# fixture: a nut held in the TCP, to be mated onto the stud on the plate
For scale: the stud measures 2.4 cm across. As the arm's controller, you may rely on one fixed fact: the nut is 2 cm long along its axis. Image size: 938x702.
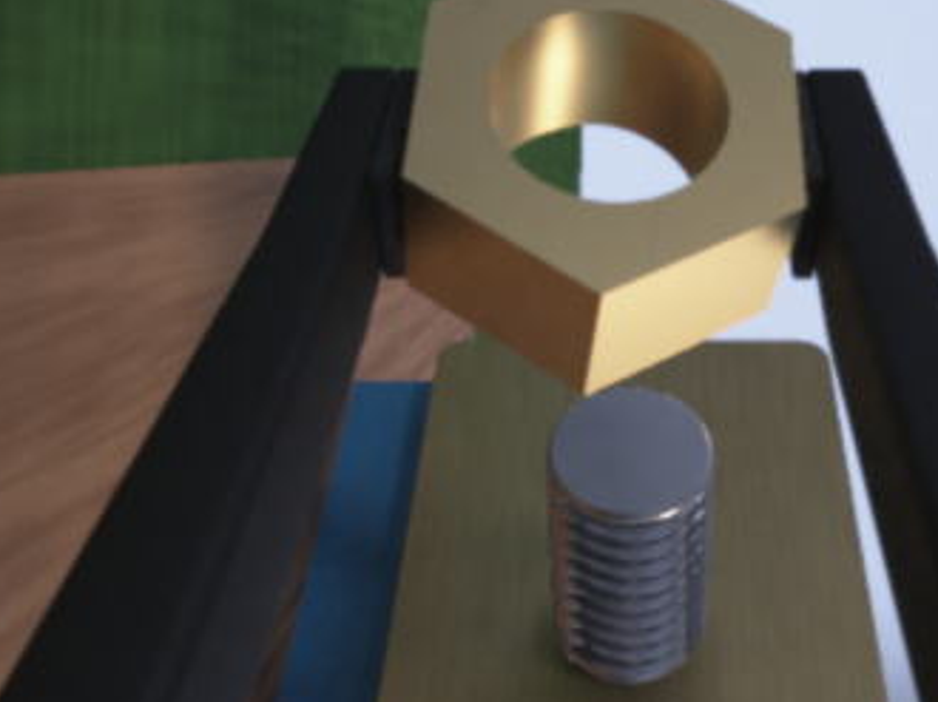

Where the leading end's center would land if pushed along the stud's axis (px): (597, 506)

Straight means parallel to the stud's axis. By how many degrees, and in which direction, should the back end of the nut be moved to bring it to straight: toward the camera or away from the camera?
17°, away from the camera

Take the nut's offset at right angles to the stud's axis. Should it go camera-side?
No.
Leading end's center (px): (592, 211)

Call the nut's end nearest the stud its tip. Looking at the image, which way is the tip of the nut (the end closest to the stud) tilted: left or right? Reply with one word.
left
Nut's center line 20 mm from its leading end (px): (609, 102)
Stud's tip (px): (629, 447)
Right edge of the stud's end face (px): (707, 446)

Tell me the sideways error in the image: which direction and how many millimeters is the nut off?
Left, 4.3 mm

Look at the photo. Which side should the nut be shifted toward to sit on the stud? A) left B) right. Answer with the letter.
B
